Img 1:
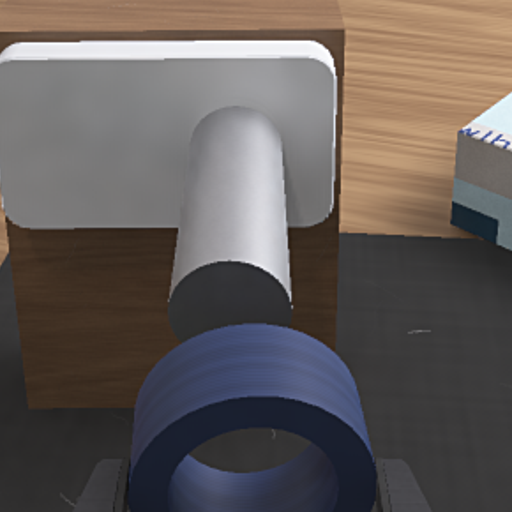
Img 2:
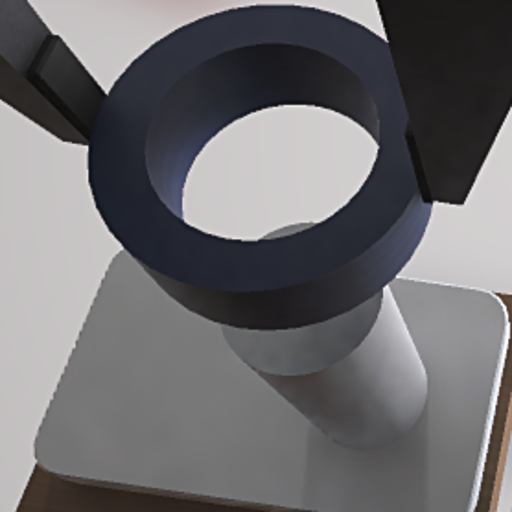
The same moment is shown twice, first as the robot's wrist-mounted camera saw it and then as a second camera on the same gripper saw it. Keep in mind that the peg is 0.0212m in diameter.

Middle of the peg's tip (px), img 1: (230, 312)
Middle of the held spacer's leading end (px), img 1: (247, 414)
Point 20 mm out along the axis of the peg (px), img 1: (226, 404)
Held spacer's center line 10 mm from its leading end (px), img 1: (252, 474)
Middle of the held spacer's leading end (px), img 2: (288, 190)
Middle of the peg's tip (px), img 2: (302, 295)
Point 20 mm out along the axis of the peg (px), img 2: (262, 240)
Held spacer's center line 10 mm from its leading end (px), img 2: (271, 149)
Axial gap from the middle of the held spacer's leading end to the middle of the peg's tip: 26.0 mm
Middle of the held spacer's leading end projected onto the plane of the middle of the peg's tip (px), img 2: (334, 270)
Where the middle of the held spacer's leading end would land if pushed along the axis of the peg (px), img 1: (248, 292)

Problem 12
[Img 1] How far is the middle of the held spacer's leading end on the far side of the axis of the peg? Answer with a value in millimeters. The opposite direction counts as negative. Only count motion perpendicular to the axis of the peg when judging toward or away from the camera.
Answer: -4.2

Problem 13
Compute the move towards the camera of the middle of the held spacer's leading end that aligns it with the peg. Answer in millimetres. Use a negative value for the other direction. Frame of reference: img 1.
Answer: -4.2

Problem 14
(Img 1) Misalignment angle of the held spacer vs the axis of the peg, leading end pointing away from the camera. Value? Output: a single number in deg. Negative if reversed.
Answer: 0

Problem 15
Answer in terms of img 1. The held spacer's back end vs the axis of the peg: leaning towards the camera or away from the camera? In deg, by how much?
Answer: 0°

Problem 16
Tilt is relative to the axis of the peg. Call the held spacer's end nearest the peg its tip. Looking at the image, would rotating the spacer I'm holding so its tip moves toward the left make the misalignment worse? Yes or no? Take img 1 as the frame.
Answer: Yes

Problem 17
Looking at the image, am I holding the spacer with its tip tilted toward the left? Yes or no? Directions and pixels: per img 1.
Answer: Yes

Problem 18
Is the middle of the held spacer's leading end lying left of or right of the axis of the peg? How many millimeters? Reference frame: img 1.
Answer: 3.0 mm right
